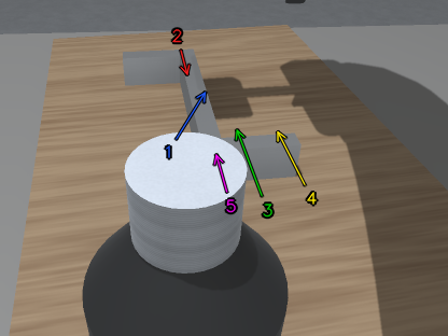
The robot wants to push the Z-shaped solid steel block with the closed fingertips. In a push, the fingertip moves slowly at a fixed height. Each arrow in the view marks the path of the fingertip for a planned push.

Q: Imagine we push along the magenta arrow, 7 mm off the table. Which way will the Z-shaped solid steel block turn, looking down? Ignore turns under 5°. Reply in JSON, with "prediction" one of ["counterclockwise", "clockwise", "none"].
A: {"prediction": "none"}
